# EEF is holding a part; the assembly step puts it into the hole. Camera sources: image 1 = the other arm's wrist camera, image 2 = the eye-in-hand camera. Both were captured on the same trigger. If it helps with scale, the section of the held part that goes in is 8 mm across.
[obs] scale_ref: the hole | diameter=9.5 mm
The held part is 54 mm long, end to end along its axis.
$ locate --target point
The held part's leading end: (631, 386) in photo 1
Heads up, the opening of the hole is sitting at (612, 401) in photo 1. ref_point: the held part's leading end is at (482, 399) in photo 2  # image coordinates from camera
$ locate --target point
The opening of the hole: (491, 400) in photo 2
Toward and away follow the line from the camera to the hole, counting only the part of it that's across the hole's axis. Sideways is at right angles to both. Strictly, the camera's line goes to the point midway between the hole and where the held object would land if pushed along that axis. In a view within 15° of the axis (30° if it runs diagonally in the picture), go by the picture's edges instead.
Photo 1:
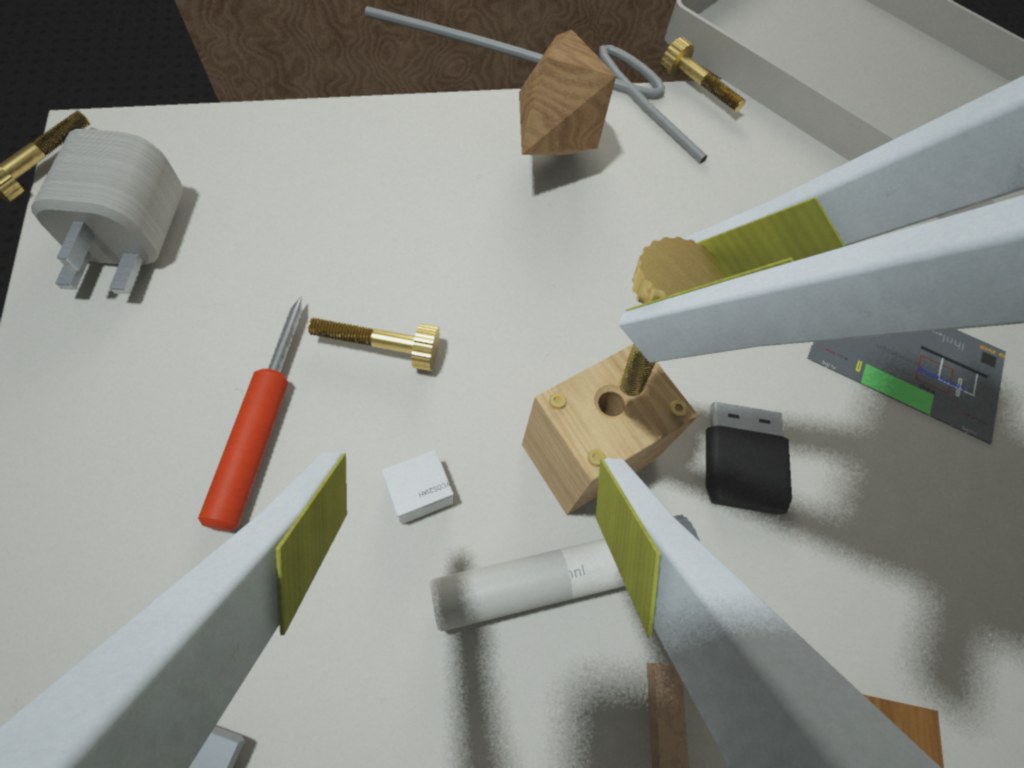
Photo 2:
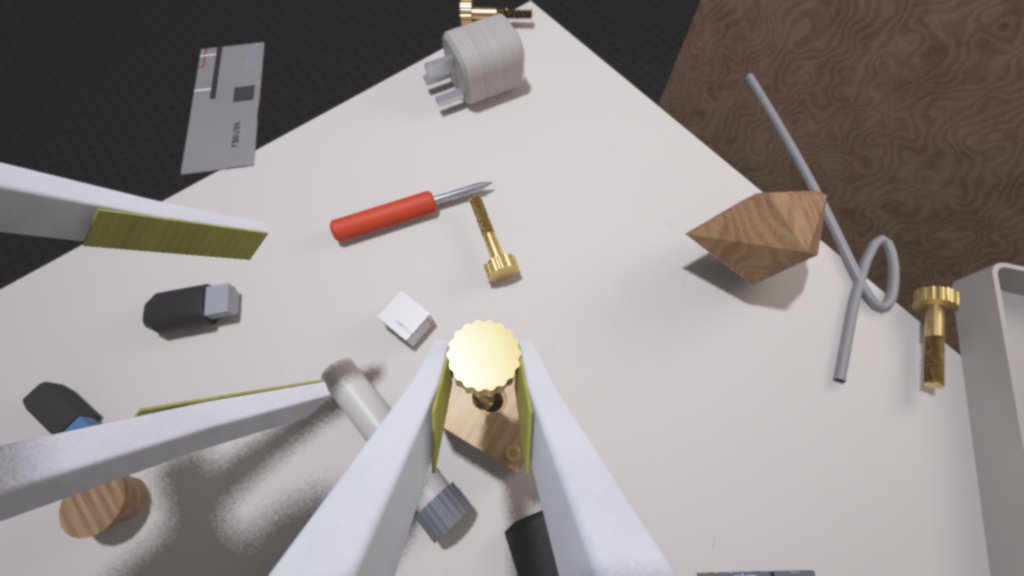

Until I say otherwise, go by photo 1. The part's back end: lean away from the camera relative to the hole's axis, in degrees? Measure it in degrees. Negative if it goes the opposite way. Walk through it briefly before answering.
If it were straight, the part would be seen about 30° from end-on
It's seen about 34° from end-on
Its back end leans 34 - 30 = 4° further from the camera, so its tip points nearer to the camera
Answer: +4
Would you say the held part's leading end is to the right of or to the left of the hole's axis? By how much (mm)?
2.4 mm right
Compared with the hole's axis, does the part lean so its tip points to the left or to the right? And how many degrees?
5 degrees right
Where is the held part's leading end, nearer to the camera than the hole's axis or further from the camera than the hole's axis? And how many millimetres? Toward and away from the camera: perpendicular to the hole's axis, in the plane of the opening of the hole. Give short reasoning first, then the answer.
Tip at (631, 386), hole at (612, 401)
Gap along the axis ≈ 19.5 mm
Pushed straight in, it lands at (615, 410)
Its miss has a component of 5.8 px nearer to the camera
Scale that way ≈ 2.62 px/mm
Offset = 5.8 / 2.62 = 2.2 mm
Answer: 2.2 mm nearer
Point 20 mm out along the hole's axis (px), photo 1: (627, 376)
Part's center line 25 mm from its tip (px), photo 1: (650, 338)
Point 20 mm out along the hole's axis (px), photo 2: (489, 393)
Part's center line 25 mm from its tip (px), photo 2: (483, 382)
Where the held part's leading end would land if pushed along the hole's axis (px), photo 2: (486, 405)
